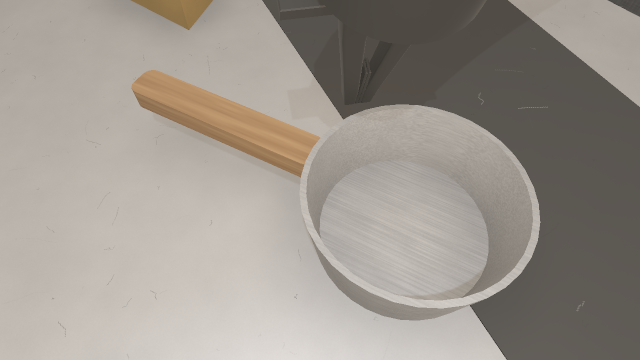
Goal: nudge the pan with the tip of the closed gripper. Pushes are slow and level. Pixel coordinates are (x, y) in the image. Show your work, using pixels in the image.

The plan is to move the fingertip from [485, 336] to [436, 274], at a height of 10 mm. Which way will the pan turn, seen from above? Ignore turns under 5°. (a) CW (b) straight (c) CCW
Center of mass: [389, 209]
Looking along the push, its line passes 1 mm right of the center of mass.
That leaves almost no lever to turn it.
Answer: b
